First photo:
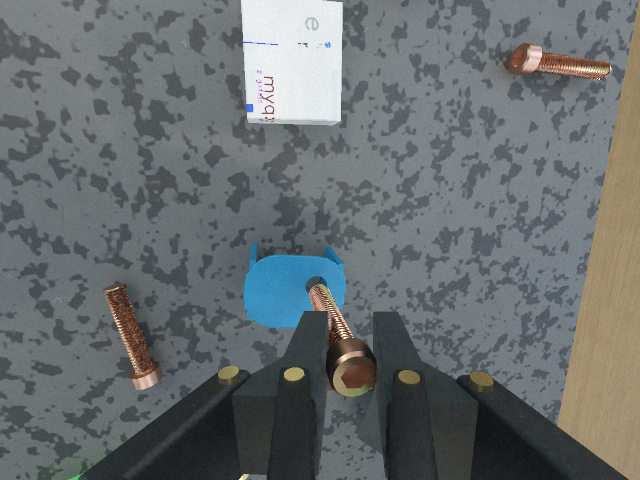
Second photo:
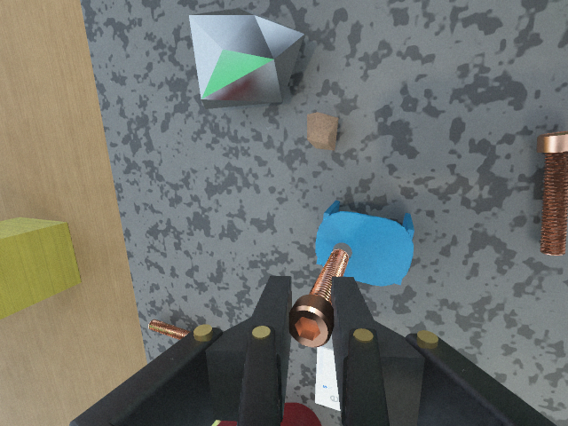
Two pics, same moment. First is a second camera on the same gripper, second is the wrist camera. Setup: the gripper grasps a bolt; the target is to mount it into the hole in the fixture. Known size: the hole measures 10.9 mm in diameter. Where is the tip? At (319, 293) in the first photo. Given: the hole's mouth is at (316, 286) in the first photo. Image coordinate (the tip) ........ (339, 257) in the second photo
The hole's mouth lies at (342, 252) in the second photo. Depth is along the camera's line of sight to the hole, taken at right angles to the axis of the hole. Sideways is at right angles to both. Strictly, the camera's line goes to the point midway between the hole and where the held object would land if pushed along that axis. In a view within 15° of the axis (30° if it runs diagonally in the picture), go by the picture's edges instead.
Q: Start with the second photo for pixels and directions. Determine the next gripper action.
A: It's lined up and straight, so slide it straight in.
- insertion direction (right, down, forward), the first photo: [-0.19, -0.24, 0.95]
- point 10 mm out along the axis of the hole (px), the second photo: (338, 259)
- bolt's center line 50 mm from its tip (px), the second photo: (315, 310)
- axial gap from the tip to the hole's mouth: 8.2 mm
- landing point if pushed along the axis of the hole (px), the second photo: (342, 251)
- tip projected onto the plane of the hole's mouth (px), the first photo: (316, 286)
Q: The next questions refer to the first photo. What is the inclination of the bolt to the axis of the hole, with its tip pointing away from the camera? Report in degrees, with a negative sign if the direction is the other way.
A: 0
